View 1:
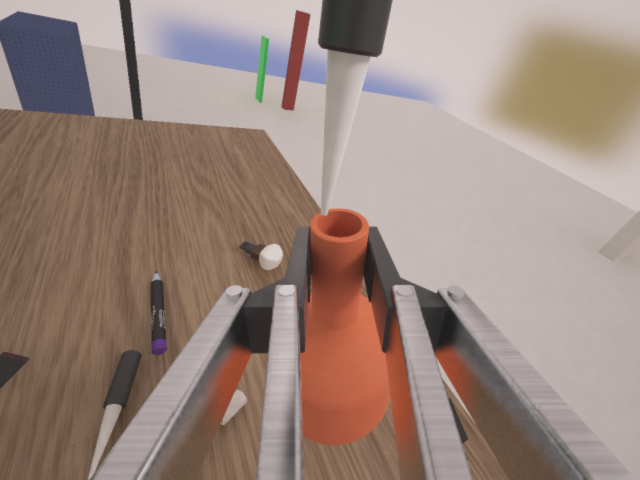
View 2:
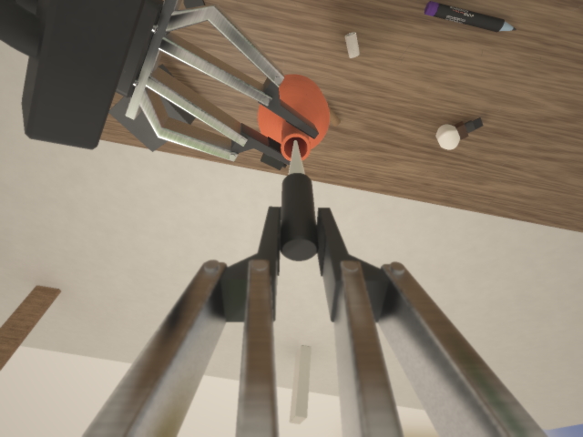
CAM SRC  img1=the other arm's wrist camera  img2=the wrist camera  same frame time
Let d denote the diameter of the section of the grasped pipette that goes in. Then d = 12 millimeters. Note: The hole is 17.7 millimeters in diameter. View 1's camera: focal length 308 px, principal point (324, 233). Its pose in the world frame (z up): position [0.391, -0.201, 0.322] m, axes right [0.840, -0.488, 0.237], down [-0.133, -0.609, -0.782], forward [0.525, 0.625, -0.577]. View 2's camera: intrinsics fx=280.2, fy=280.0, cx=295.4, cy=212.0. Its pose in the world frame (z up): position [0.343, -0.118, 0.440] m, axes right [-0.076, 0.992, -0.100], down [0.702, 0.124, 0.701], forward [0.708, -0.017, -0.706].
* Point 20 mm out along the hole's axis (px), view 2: (296, 158)
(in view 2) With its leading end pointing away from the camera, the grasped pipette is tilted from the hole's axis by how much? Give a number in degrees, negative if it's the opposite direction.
-9
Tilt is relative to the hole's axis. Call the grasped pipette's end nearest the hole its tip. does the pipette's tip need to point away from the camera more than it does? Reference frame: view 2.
yes
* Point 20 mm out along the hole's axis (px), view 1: (341, 175)
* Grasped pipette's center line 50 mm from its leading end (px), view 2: (297, 183)
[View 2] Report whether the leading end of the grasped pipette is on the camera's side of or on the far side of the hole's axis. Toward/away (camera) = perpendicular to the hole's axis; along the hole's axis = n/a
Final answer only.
Camera's side
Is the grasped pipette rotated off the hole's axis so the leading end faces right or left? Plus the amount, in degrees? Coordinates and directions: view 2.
Right, 1°
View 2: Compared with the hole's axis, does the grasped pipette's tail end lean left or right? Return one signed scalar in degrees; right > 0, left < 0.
-1
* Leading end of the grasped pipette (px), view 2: (295, 141)
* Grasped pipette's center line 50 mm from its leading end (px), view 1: (348, 54)
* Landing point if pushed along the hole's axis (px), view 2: (295, 138)
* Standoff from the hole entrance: 7 mm
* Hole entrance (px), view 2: (295, 148)
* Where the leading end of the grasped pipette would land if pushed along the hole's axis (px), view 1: (323, 230)
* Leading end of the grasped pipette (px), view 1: (323, 214)
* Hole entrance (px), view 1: (339, 223)
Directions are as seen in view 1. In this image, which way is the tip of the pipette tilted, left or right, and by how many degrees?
Left, 7 degrees
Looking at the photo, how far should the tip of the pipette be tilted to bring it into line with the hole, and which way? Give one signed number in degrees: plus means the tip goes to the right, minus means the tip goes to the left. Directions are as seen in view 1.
7°
